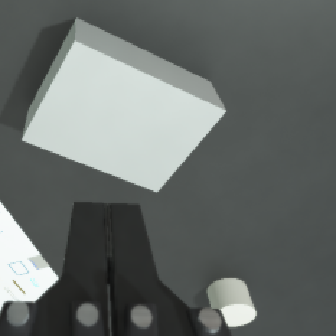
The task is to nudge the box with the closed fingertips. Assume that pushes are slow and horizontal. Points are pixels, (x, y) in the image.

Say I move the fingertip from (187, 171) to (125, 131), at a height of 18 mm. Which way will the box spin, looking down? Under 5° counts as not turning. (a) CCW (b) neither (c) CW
c

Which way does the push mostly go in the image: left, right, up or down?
left
